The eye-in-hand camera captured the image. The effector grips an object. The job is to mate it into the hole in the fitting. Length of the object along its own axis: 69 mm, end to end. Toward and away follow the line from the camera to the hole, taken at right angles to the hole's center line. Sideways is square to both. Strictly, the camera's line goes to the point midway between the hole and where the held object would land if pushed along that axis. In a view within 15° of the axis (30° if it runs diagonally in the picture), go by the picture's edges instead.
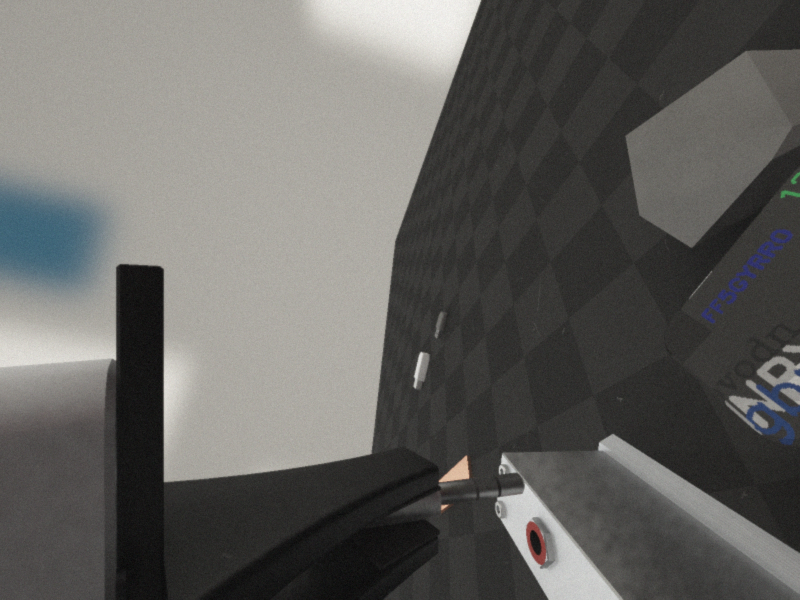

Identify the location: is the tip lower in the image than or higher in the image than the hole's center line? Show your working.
Tip at x=520, y=482, hole at x=535, y=542
Gap along the axis ≈ 7.5 mm
Pushed straight in, it lands at x=541, y=482
Its miss has a component of 60.9 px up in the image
Scale that way ≈ 3.61 px/mm
Offset = 60.9 / 3.61 = 16.9 mm
Final answer: higher
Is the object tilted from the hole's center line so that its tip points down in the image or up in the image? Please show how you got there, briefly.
Tip at x=520, y=482
20 mm back along its center line: x=464, y=490
If it were straight, that would be at x=462, y=484
The difference has a component of 5.8 px down in the image
At about 3.61 px/mm, that's 5.8 / 3.61 = 1.6 mm
Its rear end leans asin(1.6 / 20) = 5° that way, so its tip points up in the image
Final answer: up
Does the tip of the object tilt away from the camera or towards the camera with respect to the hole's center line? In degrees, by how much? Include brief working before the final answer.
Tip at x=520, y=482
20 mm back along its center line: x=464, y=490
If it were straight, that would be at x=462, y=484
The difference has a component of 0.8 px towards the camera
At about 1.03 px/mm, that's 0.8 / 1.03 = 0.8 mm
Its rear end leans asin(0.8 / 20) = 2° that way, so its tip points away from the camera
Final answer: away, 2°
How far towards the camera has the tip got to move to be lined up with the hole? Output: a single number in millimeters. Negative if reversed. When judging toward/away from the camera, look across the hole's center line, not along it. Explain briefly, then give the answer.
Tip at x=520, y=482, hole at x=535, y=542
Gap along the axis ≈ 7.5 mm
Pushed straight in, it lands at x=541, y=482
Its miss has a component of 19.9 px towards the camera
Scale that way ≈ 1.49 px/mm
Offset = 19.9 / 1.49 = 13.4 mm
Final answer: -13.4
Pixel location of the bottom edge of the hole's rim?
x=538, y=555
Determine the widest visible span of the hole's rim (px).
26 px
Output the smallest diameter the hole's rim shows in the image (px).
10 px
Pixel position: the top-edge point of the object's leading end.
x=518, y=475
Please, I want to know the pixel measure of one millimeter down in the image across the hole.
3.7
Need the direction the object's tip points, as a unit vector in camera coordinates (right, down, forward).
[0.97, 0.00, 0.23]
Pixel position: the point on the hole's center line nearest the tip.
x=515, y=543
